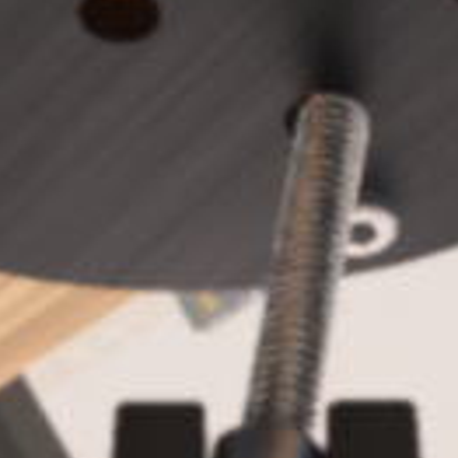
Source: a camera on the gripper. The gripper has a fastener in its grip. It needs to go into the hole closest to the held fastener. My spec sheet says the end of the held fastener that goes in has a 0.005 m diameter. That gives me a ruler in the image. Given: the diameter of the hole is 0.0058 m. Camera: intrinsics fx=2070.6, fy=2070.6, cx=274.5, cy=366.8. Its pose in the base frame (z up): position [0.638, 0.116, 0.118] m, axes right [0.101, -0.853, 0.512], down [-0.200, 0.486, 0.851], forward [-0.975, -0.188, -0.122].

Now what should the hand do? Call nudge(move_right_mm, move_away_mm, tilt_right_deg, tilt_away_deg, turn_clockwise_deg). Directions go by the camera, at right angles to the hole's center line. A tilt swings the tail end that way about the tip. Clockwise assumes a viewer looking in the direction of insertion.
nudge(-0.9, 1.0, 9, 0, 0)
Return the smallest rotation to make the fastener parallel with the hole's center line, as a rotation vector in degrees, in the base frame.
[8, -1, -4]
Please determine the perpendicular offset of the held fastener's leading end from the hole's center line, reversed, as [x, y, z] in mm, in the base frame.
[-1.0, 0.8, 0.0]
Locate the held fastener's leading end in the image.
(335, 116)
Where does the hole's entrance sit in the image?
(323, 120)
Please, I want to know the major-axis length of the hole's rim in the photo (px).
79 px
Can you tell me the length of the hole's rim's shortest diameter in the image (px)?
53 px
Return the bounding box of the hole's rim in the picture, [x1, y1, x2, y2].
[283, 93, 362, 146]
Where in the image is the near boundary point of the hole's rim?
(322, 93)
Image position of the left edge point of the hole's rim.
(283, 121)
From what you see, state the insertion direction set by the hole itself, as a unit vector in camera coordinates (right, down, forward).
[0.00, -0.82, 0.58]
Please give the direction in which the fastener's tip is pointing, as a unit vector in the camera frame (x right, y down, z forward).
[0.15, -0.81, 0.57]
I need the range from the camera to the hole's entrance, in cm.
15.2 cm
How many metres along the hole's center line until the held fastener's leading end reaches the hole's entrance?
0.0005 m
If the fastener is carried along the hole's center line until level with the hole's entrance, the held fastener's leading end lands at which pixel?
(335, 111)
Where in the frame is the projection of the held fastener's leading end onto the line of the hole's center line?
(323, 125)
